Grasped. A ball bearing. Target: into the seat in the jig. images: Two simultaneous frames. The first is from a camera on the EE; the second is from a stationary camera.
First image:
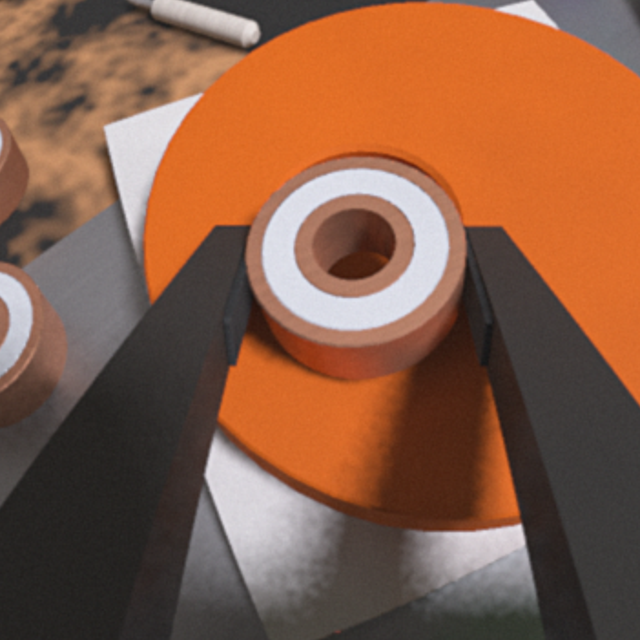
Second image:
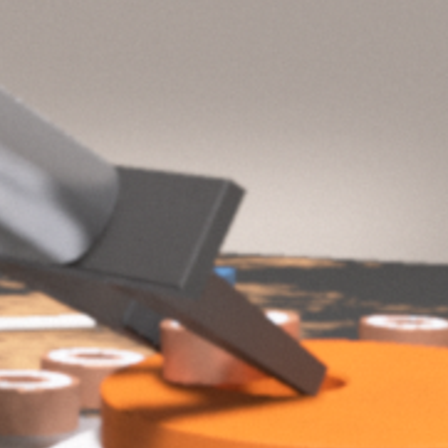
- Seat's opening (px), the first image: (363, 220)
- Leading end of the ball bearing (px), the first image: (361, 284)
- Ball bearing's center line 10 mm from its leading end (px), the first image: (355, 253)
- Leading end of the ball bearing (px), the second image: (231, 372)
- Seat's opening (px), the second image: (276, 378)
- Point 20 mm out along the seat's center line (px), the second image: (278, 298)
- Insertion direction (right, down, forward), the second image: [0.01, 0.98, 0.21]
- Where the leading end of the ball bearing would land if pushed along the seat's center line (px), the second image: (231, 386)
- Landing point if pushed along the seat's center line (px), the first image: (361, 293)
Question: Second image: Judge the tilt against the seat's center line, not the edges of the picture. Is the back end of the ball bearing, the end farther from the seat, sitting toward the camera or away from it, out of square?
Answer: Away from it
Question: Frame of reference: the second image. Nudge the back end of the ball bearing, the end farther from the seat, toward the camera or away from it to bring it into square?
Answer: Toward the camera
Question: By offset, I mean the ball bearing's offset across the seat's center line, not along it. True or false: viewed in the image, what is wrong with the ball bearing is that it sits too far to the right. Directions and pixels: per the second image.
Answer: False
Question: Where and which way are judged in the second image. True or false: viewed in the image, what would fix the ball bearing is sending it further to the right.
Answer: True
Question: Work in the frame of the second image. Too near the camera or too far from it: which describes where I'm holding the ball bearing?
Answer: Too near the camera.
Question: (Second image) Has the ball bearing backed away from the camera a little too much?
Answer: No
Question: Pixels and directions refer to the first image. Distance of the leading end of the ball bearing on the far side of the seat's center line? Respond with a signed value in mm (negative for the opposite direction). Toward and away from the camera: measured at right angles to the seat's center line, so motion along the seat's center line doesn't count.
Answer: -14.7
